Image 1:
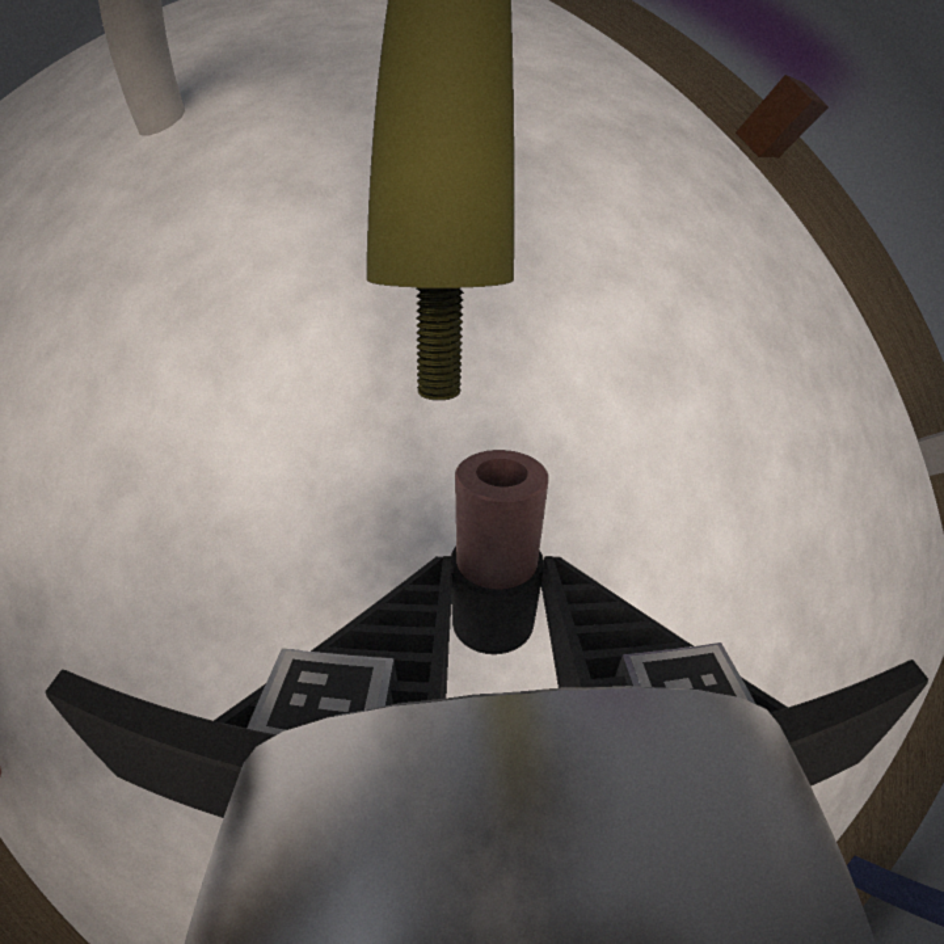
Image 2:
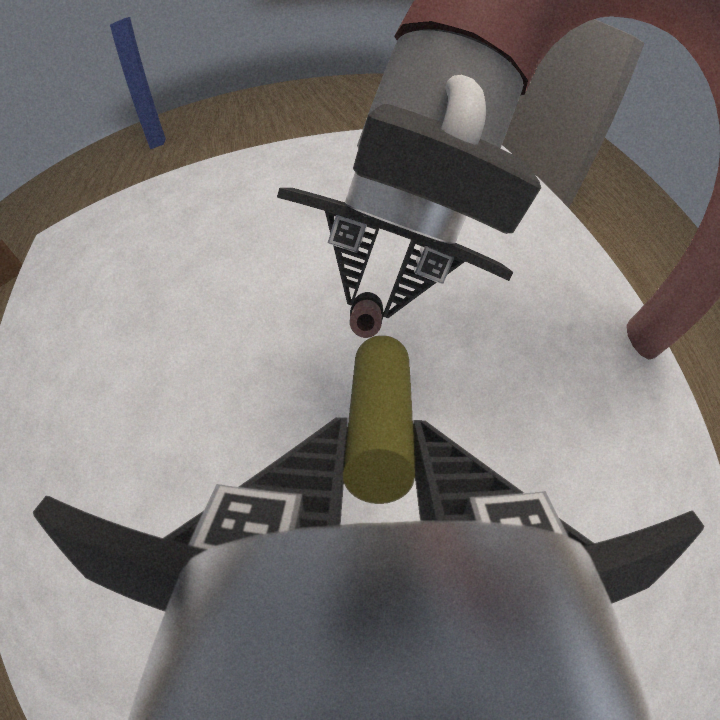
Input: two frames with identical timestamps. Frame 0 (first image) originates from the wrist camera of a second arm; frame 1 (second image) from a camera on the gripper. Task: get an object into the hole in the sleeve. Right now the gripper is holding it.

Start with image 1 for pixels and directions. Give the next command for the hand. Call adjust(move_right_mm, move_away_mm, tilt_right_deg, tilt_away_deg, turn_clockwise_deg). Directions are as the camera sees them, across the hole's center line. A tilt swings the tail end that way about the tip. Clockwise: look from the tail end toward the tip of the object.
adjust(11.4, -6.5, -2, 1, 0)
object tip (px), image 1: [439, 392]
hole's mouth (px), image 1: [502, 472]
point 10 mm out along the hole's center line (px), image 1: [504, 422]
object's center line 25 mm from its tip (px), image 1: [440, 252]
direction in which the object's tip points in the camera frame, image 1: [-0.03, 0.83, 0.55]
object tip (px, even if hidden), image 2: [382, 347]
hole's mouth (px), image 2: [365, 322]
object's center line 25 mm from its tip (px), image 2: [381, 364]
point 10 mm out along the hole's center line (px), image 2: [365, 327]
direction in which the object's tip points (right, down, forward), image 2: [0.07, -0.32, 0.94]
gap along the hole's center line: 12.8 mm
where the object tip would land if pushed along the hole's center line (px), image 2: [381, 340]
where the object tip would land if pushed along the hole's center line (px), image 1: [441, 453]
